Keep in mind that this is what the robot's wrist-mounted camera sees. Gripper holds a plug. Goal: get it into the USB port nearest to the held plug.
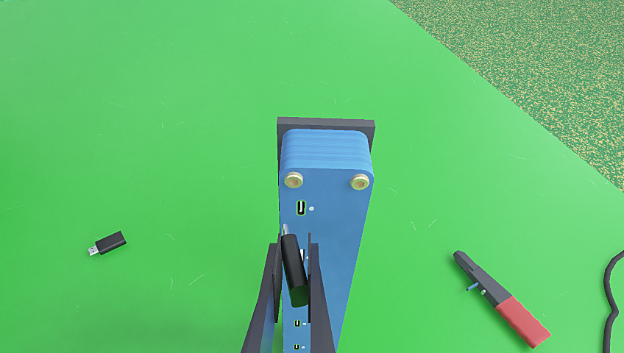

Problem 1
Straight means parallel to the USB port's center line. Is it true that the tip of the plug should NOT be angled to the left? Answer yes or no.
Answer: yes

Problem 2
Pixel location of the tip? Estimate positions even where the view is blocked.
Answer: (285, 230)

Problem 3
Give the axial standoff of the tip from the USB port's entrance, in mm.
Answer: 9 mm

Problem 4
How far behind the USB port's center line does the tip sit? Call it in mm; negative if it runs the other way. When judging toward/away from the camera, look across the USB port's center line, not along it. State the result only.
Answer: 3

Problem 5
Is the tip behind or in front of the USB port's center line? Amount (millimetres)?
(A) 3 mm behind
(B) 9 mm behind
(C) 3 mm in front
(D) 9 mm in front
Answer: A

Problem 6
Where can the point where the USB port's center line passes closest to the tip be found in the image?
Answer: (300, 225)

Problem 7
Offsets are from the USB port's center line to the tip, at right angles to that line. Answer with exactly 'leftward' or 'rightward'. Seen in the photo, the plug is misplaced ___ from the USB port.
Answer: leftward

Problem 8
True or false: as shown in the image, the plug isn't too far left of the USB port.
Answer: False

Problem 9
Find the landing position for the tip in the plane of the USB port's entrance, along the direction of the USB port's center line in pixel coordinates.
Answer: (286, 212)

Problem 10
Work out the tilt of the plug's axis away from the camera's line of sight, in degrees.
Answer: 52°

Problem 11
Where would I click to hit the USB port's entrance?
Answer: (301, 207)

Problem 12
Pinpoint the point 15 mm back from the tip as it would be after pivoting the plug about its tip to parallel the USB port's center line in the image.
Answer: (283, 263)

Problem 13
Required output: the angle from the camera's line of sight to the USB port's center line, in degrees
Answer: 49°

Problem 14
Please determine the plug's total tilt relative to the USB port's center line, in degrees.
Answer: 13°
